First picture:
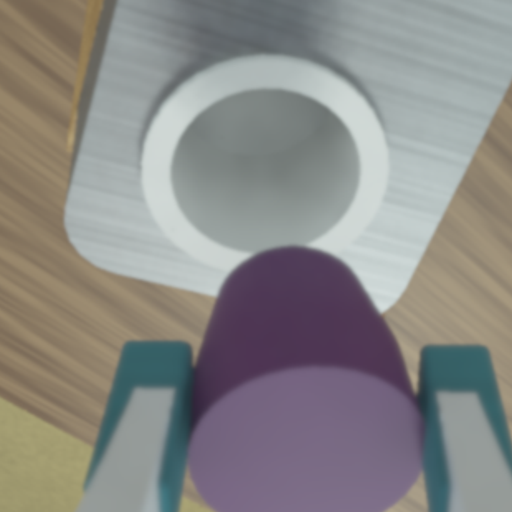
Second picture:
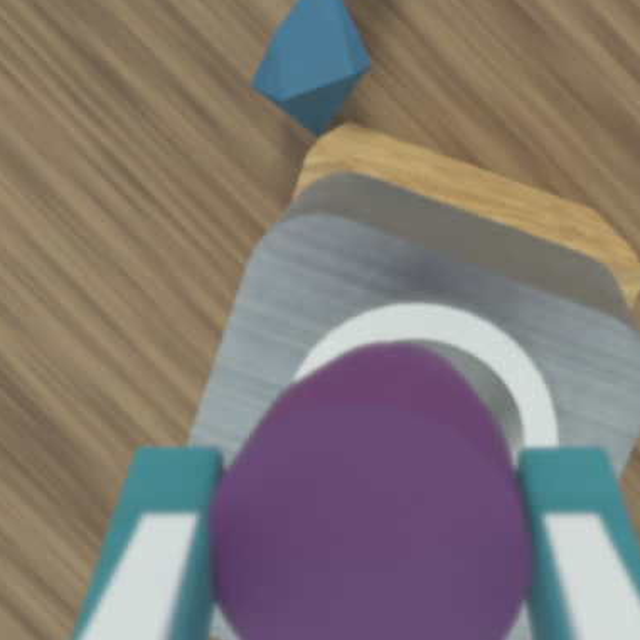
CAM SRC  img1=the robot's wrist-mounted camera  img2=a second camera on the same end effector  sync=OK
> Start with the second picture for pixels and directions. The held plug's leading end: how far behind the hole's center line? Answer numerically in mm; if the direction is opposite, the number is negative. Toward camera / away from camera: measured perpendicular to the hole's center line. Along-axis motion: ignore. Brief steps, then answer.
The second picture: leading end at (390, 428), hole at (417, 439)
The first picture: leading end at (290, 307), hole at (266, 175)
Let g be the gap along the axis, d the offset away from the second picture's camera, and s the offset to the right in the second picture
s ≈ -3.5 mm
In the second picture it looks -0.8 mm out along the axis: 0.4 g + 0.92 d + 0.03 s = -0.8
In the first picture it looks 18.6 mm out along the axis: 0.53 g - 0.83 d - 0.19 s = 18.6
Solving: g = 19.4 mm, d = -9.2 mm
So: -9.2
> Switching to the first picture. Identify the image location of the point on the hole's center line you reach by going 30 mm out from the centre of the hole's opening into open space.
(280, 299)
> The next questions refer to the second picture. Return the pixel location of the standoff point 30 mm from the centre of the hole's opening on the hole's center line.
(402, 550)
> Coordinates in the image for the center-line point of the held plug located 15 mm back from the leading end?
(379, 485)
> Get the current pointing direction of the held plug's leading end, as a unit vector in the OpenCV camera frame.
[0.10, -0.22, 0.97]
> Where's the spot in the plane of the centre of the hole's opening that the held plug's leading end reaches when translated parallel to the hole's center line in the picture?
(402, 371)
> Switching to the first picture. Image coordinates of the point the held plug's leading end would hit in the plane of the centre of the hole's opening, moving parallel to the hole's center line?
(280, 229)
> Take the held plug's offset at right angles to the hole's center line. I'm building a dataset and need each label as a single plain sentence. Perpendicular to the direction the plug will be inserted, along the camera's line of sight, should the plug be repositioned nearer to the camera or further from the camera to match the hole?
It should be repositioned nearer to the camera.
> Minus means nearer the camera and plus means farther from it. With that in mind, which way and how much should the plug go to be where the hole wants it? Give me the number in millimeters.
-9.8 mm
